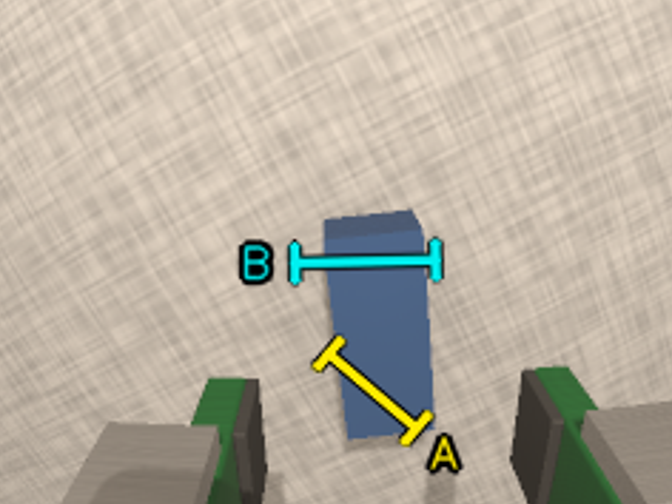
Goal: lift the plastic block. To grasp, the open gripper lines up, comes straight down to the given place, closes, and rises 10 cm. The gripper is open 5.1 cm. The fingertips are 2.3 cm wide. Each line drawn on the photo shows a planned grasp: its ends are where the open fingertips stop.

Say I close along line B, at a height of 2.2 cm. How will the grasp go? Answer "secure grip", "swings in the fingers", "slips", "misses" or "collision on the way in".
secure grip
